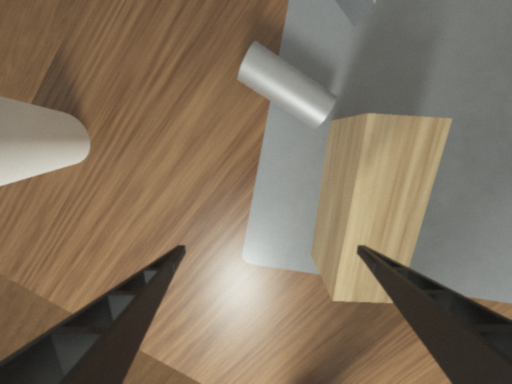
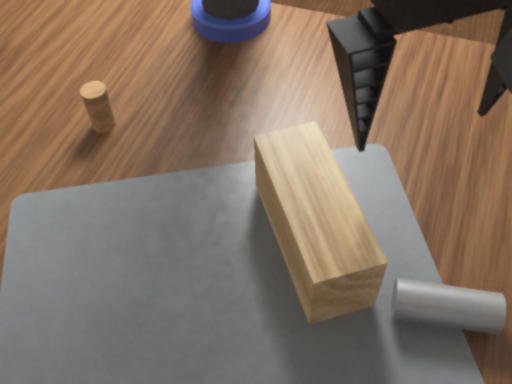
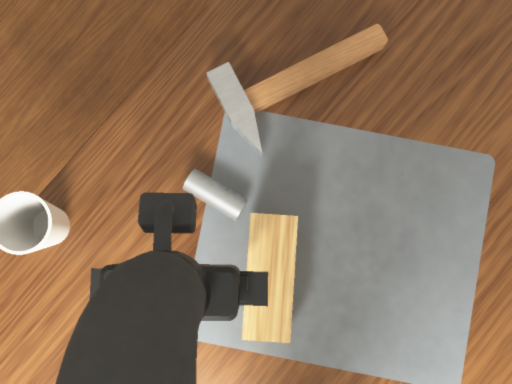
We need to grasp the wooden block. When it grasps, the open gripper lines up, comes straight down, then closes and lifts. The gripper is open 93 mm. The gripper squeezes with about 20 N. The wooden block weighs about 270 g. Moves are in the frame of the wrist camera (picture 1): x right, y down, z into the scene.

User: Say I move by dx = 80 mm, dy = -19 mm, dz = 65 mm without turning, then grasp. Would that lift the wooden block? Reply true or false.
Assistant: true
